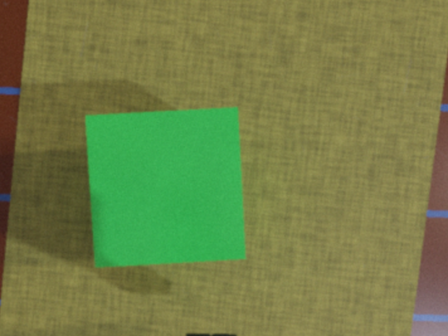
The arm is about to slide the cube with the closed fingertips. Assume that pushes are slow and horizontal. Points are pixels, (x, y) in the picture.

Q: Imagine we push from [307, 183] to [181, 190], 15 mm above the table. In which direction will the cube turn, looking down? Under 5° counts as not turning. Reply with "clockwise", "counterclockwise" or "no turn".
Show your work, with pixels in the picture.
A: In the picture, it goes mostly left.
The center of mass is at [170, 192].
The push's line passes through the center of mass.
Pushing left, through the center of mass, slides it with almost no turn.
Answer: no turn
